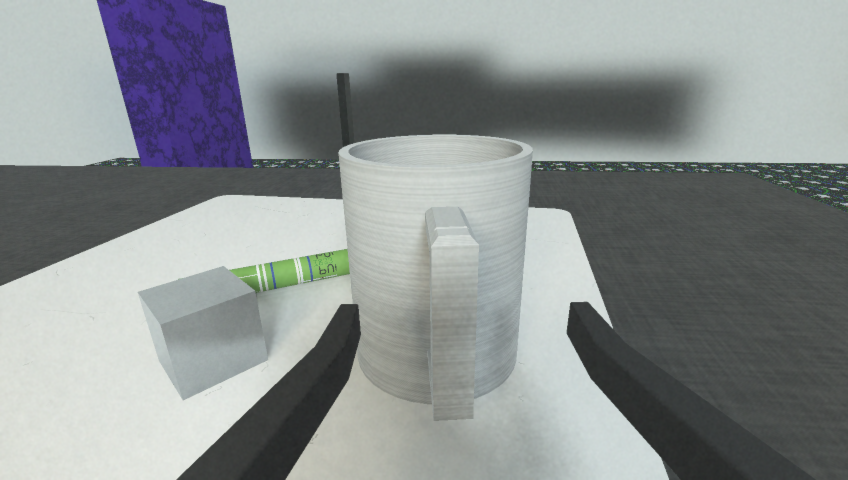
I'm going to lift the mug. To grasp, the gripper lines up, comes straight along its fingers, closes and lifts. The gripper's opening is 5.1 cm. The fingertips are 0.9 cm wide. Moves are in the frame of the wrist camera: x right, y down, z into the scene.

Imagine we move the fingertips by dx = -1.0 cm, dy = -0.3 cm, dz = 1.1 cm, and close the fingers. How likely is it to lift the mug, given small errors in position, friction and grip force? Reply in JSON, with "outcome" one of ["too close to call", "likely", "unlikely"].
{"outcome": "too close to call"}

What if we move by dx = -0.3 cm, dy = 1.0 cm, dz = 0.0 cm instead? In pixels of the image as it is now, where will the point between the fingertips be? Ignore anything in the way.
(452, 358)

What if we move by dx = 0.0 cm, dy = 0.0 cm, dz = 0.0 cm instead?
(463, 320)

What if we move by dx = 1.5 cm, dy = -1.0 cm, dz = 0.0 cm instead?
(525, 277)

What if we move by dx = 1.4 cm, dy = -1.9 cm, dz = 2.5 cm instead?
(500, 241)

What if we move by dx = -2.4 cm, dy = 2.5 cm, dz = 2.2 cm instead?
(374, 388)

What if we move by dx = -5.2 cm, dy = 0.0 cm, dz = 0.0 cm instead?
(251, 319)

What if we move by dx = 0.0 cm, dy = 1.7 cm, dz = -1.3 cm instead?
(469, 411)
